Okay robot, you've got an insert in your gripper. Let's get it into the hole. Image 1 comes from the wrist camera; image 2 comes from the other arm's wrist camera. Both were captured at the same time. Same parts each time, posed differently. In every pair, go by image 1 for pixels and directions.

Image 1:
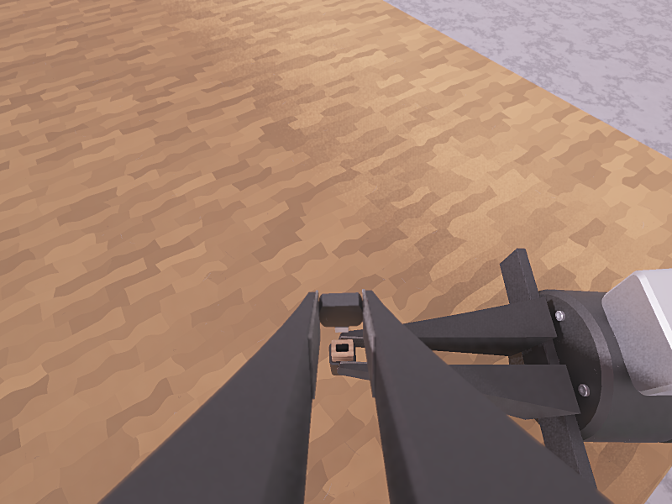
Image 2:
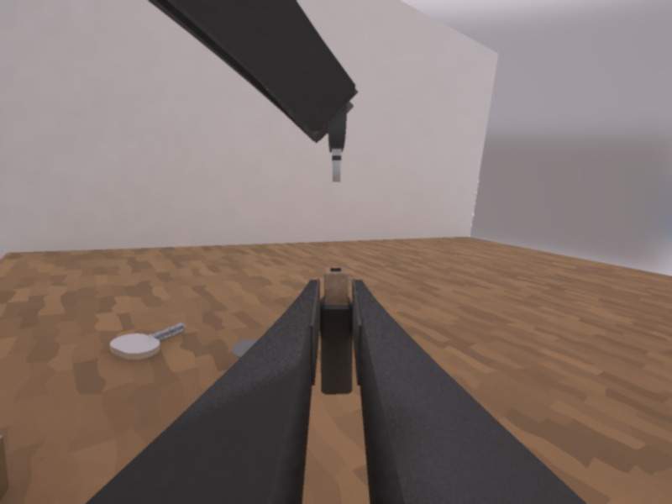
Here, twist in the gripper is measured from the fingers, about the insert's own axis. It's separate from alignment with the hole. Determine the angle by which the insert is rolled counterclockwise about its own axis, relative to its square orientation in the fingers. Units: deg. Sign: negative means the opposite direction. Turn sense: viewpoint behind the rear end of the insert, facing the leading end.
0.0

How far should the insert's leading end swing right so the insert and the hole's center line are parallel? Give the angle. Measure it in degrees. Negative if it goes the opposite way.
-0.3
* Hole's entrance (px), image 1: x=342, y=347
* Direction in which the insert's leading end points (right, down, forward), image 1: [0.03, 0.49, 0.87]

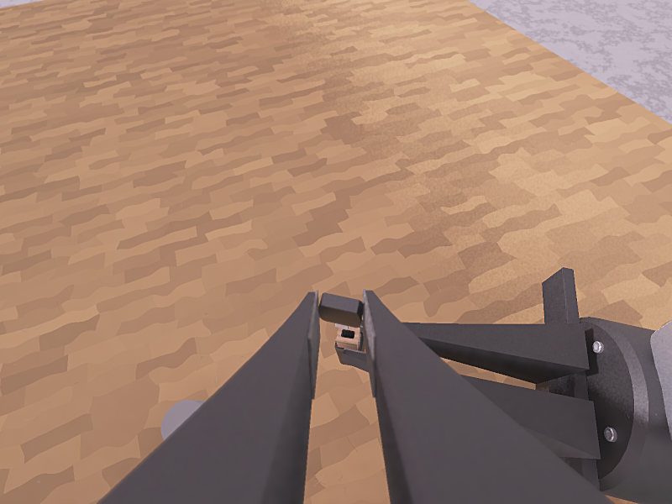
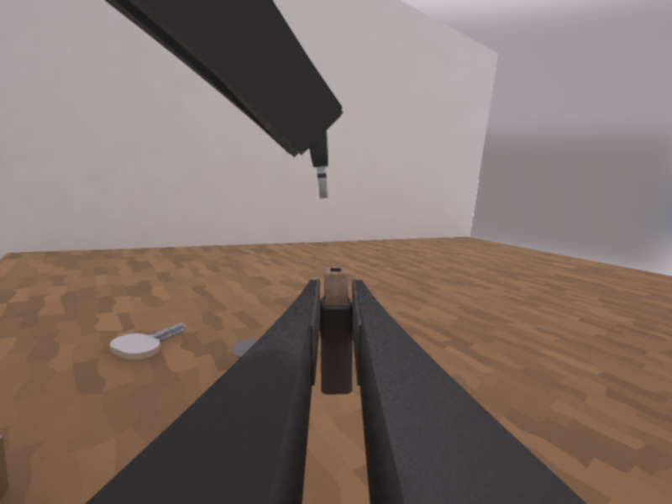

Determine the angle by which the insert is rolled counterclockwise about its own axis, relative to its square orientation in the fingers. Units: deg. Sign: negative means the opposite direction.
-14.4

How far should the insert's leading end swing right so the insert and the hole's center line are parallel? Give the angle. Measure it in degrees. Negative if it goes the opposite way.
+1.6
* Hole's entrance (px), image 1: x=347, y=334
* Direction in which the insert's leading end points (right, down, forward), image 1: [0.04, 0.41, 0.91]

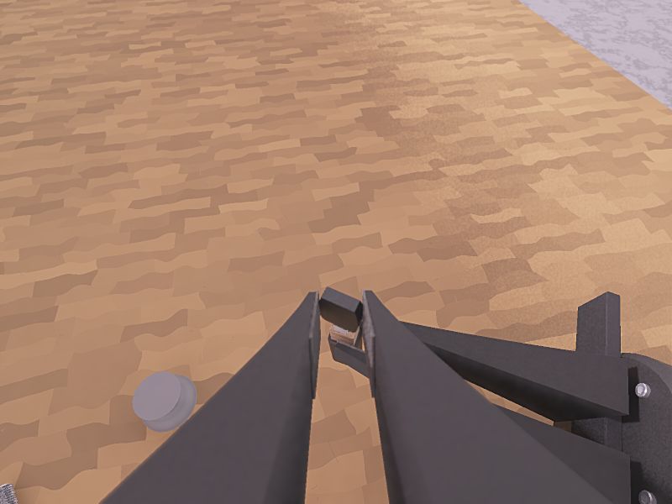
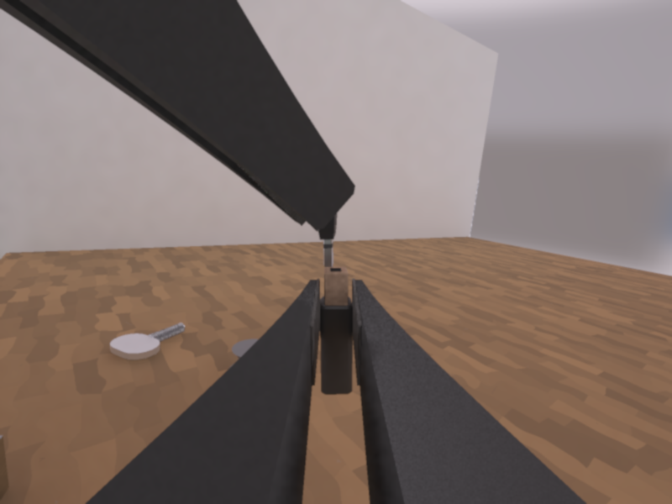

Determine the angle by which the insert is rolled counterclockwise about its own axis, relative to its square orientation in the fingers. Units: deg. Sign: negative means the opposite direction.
-26.7

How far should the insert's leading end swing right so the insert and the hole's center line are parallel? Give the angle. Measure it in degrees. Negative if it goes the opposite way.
+1.9
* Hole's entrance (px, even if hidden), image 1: x=344, y=325
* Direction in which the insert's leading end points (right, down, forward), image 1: [0.02, 0.50, 0.87]

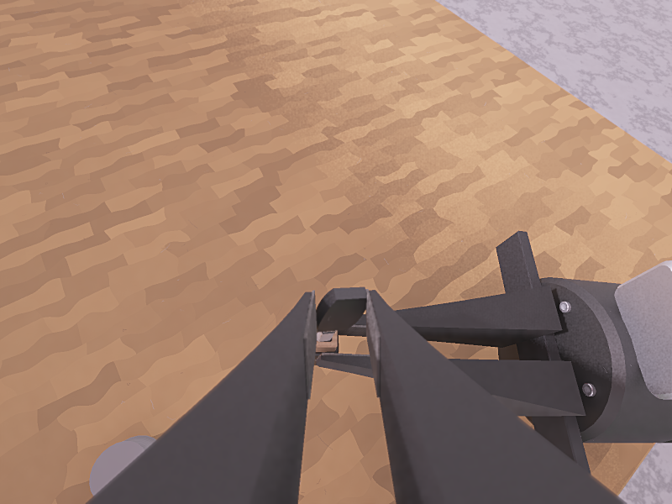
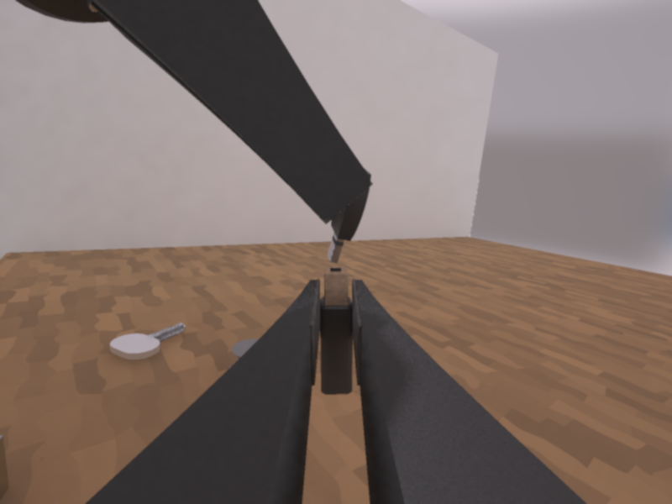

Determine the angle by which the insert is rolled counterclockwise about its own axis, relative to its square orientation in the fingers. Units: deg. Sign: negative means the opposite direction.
+14.6

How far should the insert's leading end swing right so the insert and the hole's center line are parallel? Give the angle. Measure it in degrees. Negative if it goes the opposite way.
+14.2
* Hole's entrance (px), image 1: x=324, y=336
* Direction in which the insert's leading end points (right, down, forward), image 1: [-0.31, 0.64, 0.71]

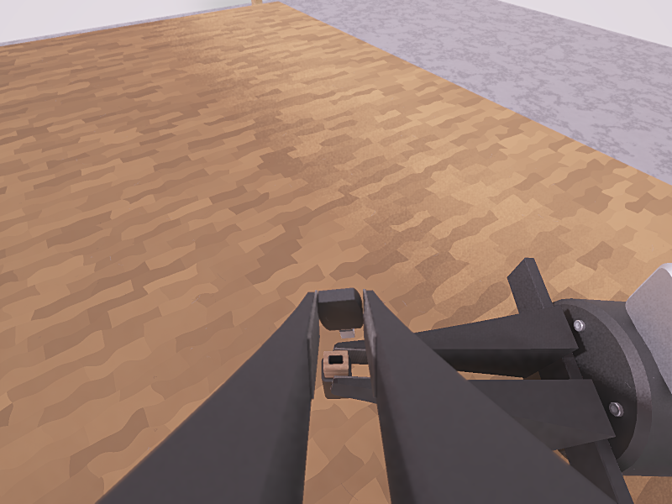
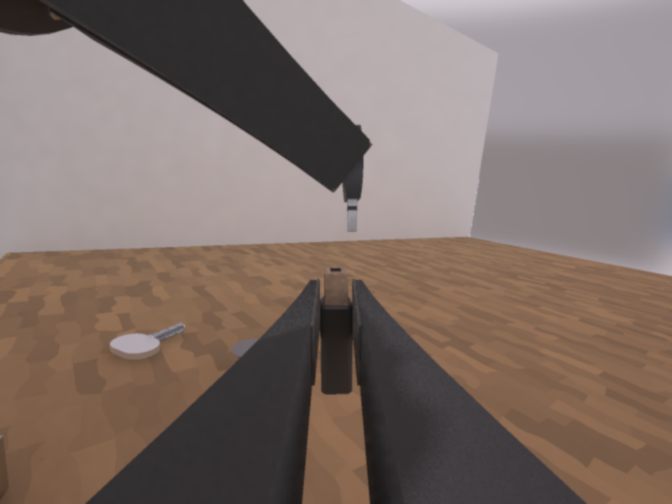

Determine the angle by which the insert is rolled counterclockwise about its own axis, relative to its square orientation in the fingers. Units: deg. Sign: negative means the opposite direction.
0.0

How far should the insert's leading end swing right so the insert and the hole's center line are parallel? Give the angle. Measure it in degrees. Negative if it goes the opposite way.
-7.1
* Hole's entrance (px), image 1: x=335, y=359
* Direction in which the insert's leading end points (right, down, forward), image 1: [0.15, 0.59, 0.79]
